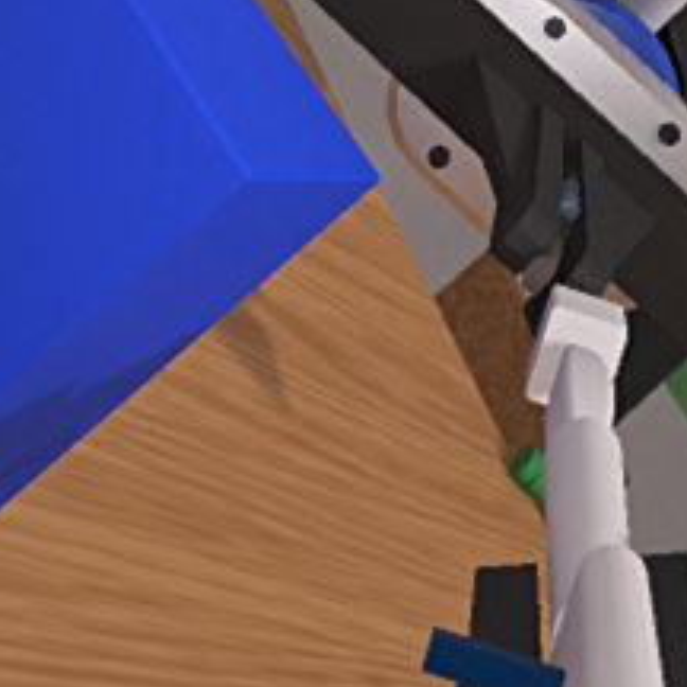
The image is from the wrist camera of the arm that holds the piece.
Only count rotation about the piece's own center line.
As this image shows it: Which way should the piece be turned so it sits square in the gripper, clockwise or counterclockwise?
counterclockwise
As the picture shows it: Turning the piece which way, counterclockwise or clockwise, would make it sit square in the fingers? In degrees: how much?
counterclockwise, 21°
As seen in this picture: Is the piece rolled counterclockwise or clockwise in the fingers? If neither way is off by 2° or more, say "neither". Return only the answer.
clockwise
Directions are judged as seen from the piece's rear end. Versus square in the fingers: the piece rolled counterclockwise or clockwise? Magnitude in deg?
clockwise, 21°
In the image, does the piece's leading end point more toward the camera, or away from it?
away
